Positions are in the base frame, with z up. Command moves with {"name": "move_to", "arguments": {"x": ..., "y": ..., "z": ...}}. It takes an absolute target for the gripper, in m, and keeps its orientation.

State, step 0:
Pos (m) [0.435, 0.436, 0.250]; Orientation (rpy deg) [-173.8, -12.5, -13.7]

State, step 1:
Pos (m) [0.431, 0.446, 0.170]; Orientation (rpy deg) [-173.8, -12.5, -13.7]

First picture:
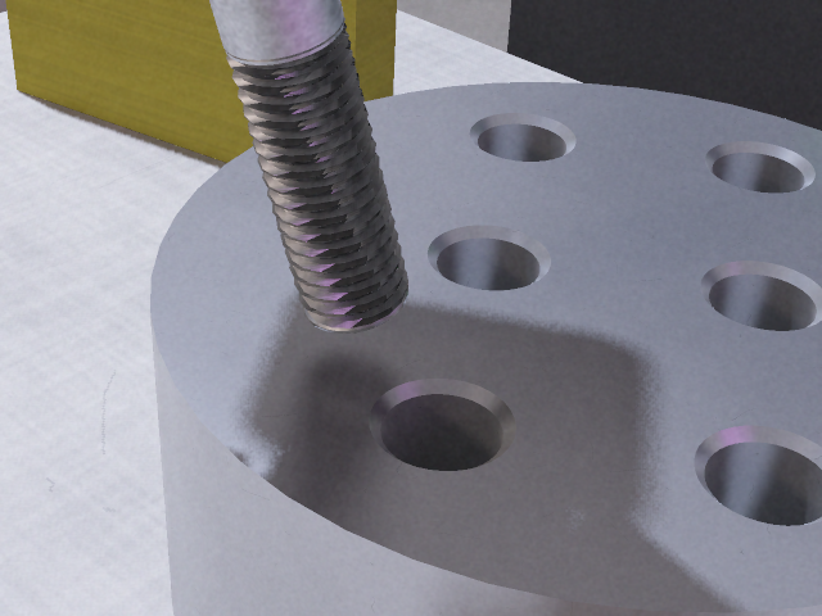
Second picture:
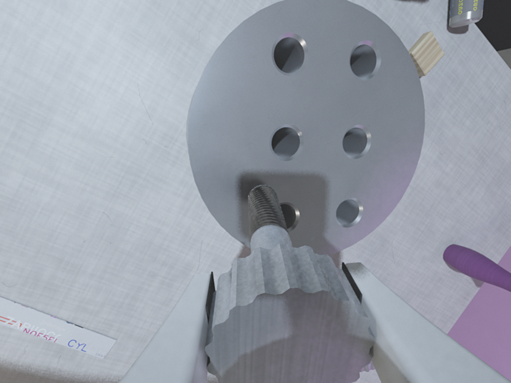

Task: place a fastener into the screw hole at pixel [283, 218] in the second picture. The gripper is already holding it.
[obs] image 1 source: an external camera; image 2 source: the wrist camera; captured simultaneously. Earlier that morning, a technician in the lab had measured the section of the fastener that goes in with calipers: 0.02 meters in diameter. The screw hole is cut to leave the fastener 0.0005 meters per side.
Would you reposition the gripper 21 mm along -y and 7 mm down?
{"name": "move_to", "arguments": {"x": 0.431, "y": 0.425, "z": 0.163}}
